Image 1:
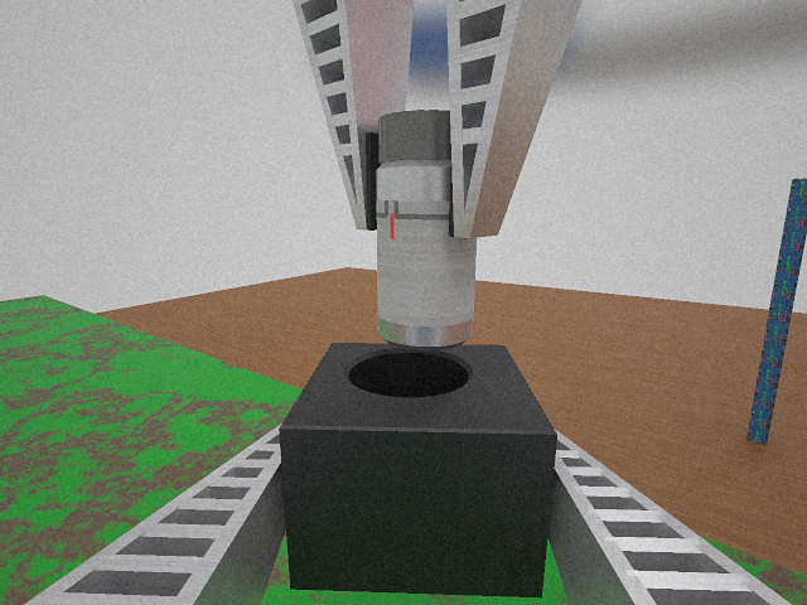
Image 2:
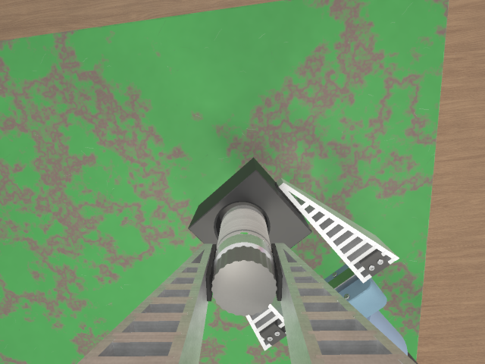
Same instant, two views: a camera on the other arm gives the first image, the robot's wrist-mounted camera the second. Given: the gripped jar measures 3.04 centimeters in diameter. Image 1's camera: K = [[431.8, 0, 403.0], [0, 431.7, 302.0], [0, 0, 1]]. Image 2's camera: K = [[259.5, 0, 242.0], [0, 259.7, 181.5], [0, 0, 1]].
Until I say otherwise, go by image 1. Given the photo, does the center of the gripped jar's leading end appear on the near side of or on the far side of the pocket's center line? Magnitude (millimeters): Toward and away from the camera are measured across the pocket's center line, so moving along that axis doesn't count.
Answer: far side, 4.1 mm
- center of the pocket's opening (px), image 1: (408, 369)
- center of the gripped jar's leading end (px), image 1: (424, 336)
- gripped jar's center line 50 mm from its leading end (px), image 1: (427, 176)
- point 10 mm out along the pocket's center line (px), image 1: (408, 339)
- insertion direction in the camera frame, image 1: [0.00, 0.97, 0.23]
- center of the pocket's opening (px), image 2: (242, 227)
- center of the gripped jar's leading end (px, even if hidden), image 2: (243, 224)
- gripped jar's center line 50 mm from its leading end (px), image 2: (244, 267)
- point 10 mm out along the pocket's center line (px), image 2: (241, 233)
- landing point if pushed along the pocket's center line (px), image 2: (243, 219)
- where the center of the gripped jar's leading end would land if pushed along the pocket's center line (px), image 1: (424, 364)
